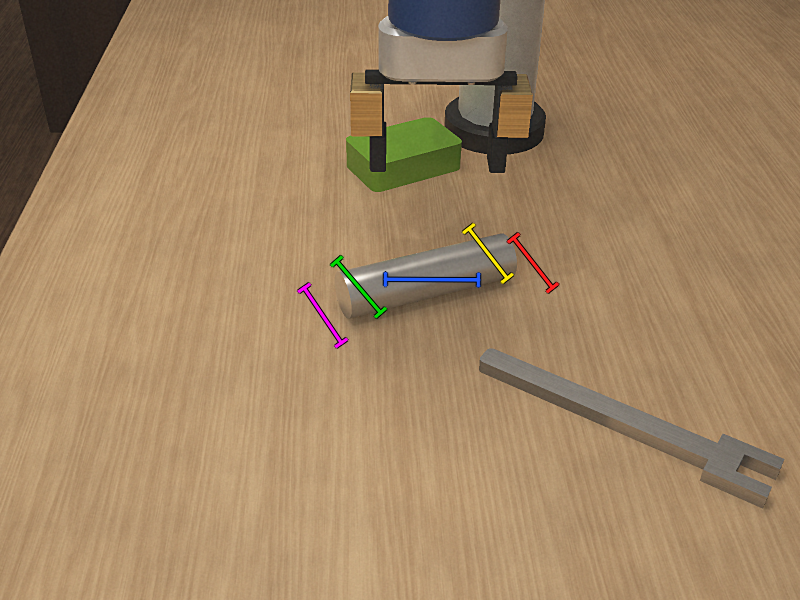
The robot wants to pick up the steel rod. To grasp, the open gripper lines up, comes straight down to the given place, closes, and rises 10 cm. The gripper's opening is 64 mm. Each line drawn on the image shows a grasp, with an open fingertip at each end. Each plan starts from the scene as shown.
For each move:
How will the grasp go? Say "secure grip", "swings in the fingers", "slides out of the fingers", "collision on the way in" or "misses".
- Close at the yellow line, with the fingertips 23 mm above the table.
slides out of the fingers
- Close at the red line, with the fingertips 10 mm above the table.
misses
